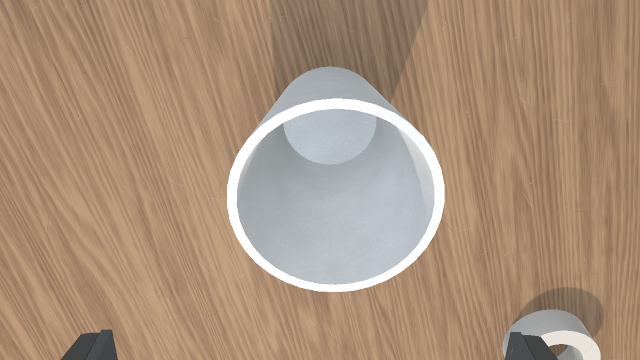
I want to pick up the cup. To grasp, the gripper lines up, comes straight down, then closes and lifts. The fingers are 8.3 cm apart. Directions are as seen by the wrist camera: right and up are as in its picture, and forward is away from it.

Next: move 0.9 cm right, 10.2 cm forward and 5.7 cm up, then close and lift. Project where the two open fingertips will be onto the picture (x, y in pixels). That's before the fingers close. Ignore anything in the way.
(234, 128) and (439, 131)

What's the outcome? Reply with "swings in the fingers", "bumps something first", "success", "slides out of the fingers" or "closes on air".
success

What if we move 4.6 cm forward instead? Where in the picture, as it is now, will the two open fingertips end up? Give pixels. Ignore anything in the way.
(175, 300) and (452, 302)
